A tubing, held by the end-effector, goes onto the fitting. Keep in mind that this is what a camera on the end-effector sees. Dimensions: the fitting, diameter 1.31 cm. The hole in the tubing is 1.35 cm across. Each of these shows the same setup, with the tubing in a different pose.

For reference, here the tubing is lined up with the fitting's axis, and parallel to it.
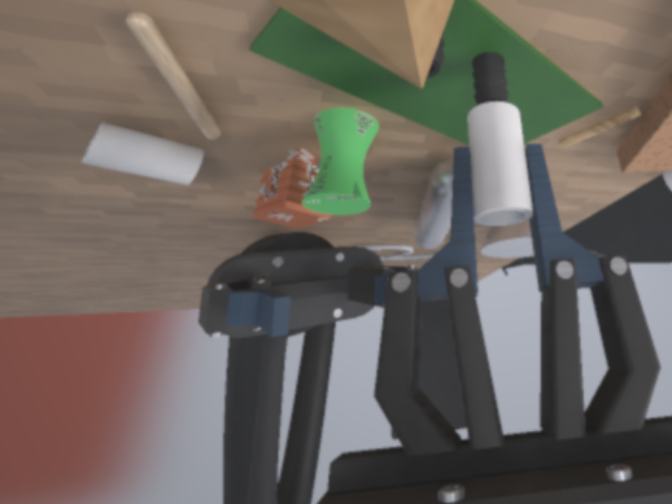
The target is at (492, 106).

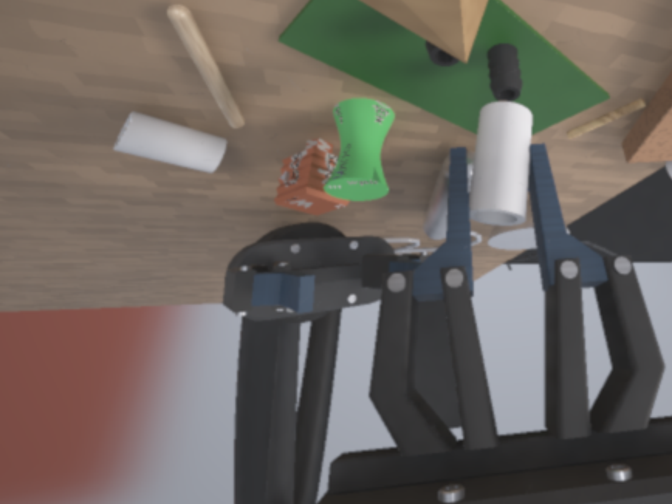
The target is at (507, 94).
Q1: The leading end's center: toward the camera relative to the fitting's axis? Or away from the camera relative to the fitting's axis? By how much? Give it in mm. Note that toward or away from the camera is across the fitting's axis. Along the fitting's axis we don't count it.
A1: 5 mm toward

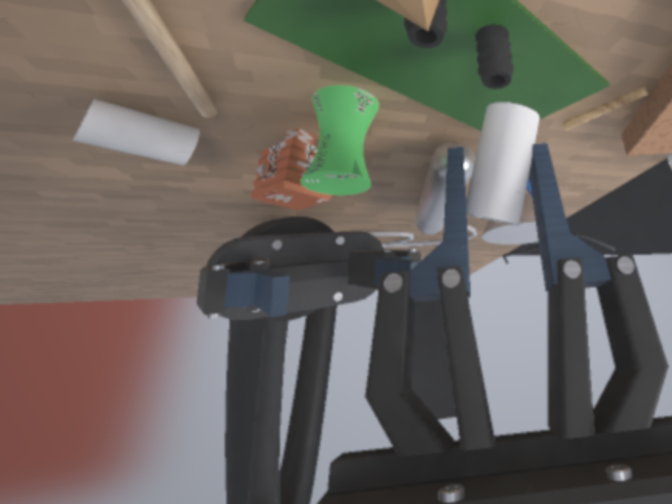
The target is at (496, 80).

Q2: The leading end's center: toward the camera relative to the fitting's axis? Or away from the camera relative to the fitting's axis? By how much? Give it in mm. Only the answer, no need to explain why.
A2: 5 mm away

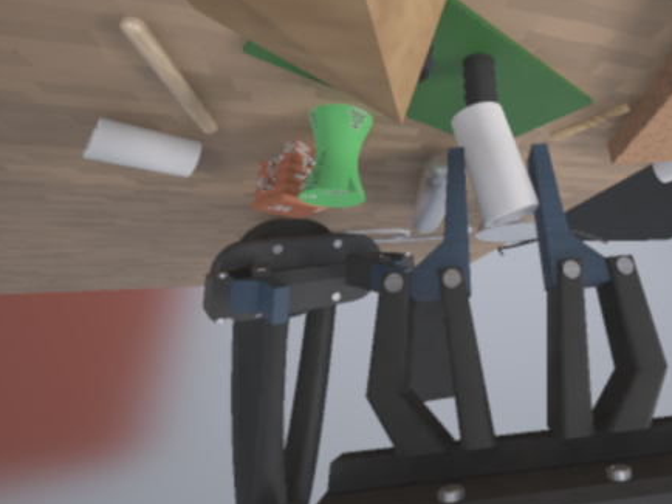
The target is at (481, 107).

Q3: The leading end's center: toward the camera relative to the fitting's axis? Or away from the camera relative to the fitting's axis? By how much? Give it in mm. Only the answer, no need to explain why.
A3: 5 mm toward

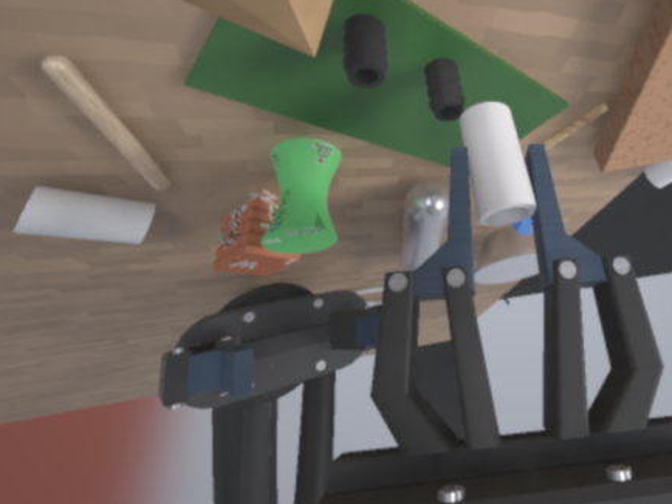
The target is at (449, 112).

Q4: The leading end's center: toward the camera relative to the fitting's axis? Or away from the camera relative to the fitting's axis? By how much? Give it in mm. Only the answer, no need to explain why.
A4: 5 mm away

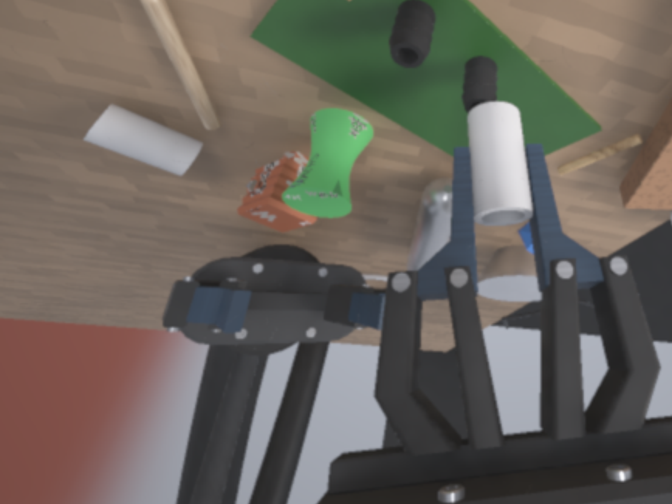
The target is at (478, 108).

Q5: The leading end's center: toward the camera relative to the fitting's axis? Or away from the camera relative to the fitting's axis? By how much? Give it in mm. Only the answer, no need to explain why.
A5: 2 mm away
